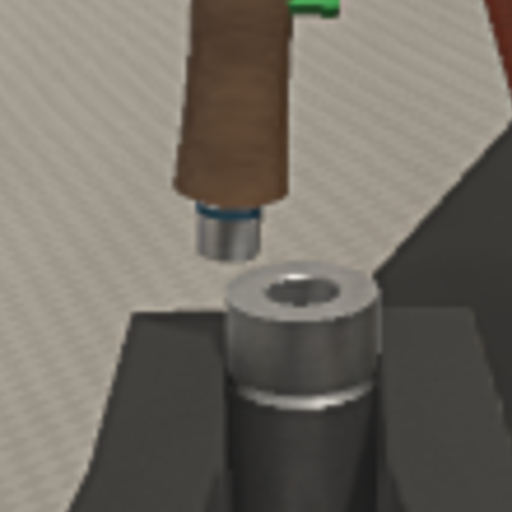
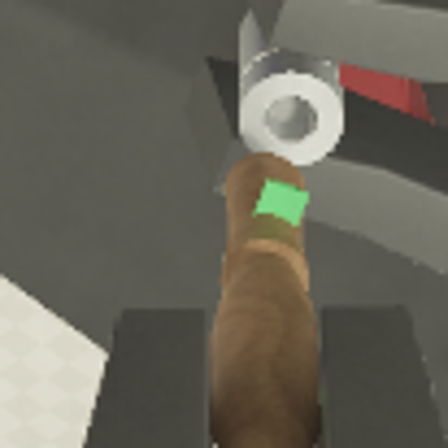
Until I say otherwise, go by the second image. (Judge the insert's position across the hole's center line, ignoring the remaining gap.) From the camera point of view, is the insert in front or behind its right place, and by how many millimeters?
Behind, 5.1 mm
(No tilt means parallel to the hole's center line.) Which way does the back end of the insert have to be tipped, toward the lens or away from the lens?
Away from the lens
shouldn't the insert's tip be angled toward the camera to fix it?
yes
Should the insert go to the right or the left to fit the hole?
It should go to the right.
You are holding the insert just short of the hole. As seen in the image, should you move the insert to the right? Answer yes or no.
Yes
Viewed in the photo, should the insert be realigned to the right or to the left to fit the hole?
Right
